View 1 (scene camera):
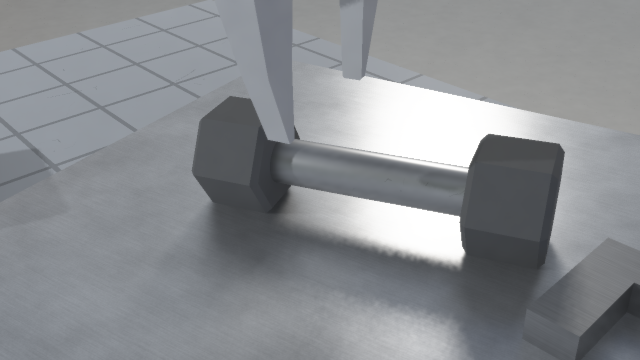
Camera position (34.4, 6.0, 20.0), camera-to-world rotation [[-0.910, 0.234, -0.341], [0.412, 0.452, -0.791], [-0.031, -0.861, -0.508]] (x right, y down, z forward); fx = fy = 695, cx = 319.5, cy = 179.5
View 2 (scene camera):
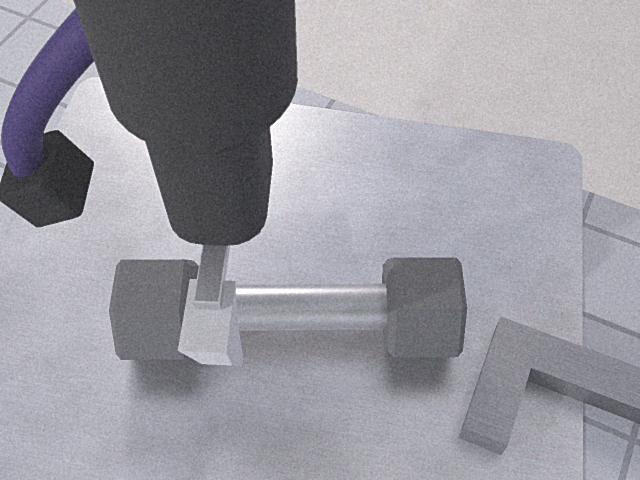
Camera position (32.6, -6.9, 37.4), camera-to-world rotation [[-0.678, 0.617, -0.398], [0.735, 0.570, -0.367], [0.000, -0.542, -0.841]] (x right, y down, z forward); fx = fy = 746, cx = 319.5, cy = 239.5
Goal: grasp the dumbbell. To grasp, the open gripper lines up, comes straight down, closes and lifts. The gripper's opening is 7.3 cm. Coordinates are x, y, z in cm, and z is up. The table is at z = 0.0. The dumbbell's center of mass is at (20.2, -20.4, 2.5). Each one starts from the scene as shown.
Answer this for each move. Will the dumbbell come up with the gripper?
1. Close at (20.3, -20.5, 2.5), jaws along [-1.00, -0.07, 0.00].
No
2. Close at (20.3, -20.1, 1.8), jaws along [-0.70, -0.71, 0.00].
Yes
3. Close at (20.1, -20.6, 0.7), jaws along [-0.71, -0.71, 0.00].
Yes
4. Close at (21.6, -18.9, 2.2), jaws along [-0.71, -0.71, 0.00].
Yes
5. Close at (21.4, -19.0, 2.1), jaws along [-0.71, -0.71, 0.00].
Yes
